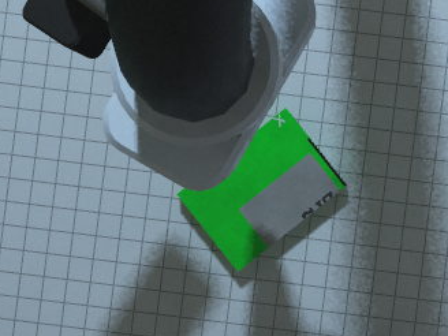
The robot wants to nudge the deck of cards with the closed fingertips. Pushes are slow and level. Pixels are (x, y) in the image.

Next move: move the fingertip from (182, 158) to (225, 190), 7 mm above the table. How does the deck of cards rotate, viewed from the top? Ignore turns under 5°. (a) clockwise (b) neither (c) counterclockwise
c

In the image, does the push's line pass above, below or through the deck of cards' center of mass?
Below it

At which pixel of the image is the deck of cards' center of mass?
(262, 188)

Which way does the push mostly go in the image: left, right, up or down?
right
